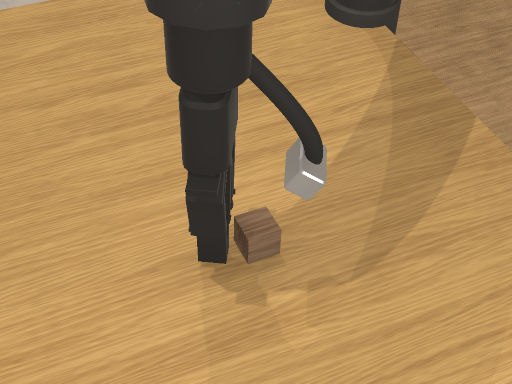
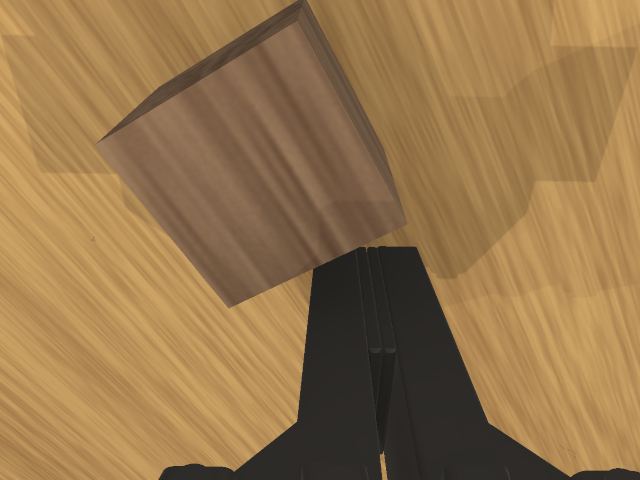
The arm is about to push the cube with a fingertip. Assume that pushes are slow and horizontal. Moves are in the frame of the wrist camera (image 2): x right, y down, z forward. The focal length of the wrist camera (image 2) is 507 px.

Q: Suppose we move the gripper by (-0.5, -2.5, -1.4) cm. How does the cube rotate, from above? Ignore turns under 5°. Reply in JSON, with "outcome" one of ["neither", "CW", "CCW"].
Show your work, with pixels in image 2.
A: The push goes from (362, 294) to (341, 164).
In image 2, it goes mostly up.
The center of mass is at (267, 147). Projected to the push's height, it's at (271, 130).
The push's line passes right of the center of mass.
Pushing up, right of the center of mass, turns it counterclockwise.
Answer: {"outcome": "CCW"}

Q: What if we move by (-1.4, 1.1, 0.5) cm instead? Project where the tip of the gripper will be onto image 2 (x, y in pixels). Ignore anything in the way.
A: (294, 341)

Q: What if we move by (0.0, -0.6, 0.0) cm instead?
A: (362, 267)

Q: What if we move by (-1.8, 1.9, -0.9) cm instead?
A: (268, 402)
